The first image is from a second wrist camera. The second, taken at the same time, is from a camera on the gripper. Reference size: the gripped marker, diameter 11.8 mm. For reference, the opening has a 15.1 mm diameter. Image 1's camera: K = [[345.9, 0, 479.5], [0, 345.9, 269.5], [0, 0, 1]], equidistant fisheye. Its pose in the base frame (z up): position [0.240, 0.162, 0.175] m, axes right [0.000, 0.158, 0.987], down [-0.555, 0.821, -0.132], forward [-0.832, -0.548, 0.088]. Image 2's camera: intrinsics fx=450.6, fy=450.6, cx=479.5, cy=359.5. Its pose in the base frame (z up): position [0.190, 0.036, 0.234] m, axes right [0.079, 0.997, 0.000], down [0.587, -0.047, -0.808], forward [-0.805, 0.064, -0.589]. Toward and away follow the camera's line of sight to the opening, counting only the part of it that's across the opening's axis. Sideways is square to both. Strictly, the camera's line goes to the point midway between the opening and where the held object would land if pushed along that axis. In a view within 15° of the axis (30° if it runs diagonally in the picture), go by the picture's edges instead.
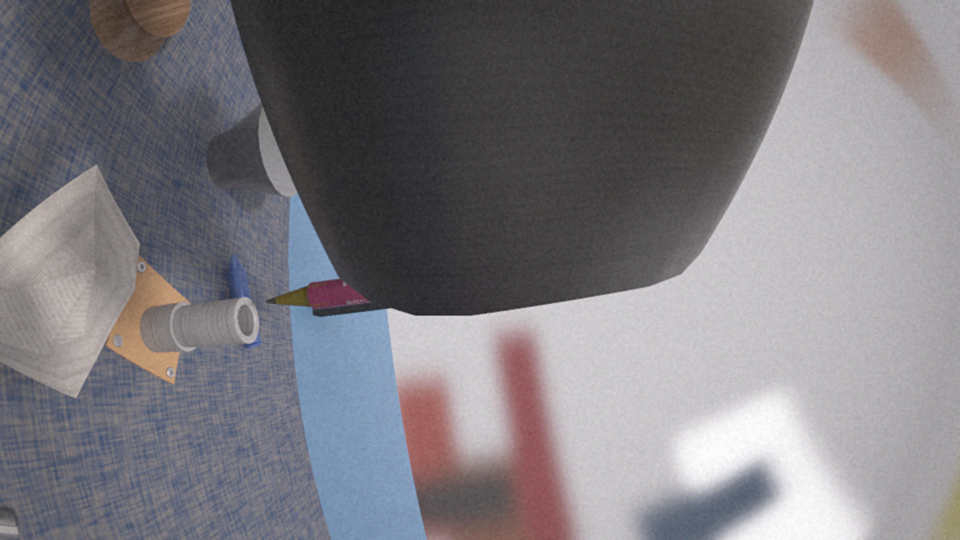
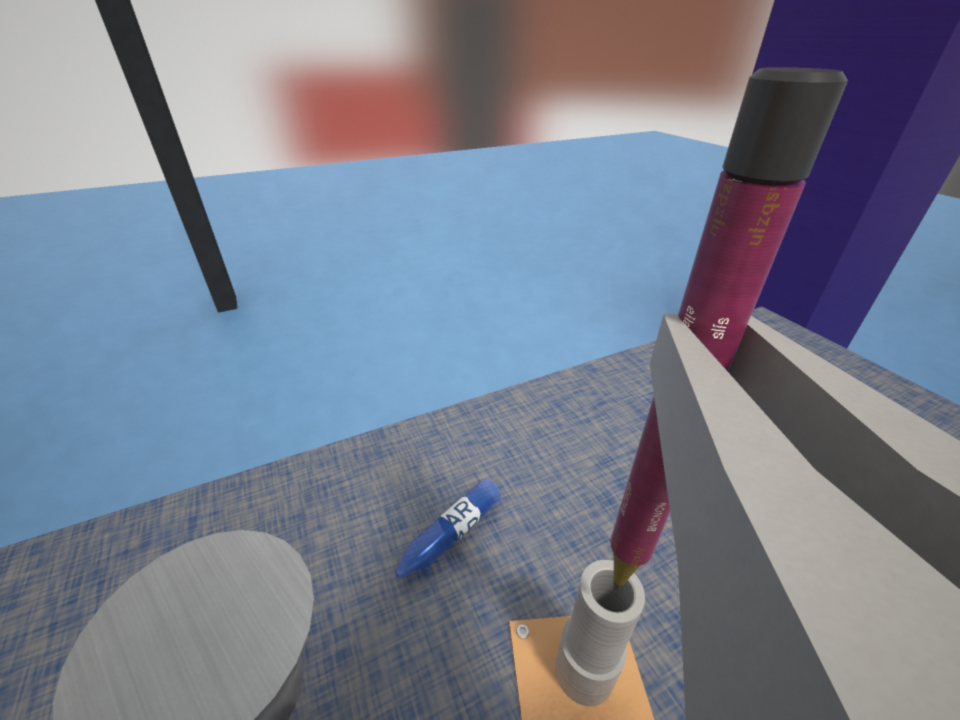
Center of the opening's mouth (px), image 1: x=247, y=320
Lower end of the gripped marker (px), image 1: x=266, y=301
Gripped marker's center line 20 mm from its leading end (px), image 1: x=303, y=297
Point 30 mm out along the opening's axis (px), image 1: x=299, y=314
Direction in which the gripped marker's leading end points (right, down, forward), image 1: [-0.99, 0.13, -0.09]
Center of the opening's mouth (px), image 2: x=612, y=589
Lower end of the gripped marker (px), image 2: x=615, y=589
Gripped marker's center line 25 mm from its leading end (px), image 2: x=631, y=545
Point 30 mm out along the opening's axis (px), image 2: x=628, y=540
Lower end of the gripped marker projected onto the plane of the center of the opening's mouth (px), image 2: x=607, y=612
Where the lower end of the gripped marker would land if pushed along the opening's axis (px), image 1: x=240, y=305

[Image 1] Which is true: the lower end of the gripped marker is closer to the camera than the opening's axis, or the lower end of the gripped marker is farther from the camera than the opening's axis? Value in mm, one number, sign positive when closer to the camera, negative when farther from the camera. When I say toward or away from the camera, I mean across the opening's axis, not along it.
4

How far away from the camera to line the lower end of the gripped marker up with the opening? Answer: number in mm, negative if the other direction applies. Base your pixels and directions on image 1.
4

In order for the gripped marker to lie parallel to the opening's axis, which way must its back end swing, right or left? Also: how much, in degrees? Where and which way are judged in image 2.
0 deg
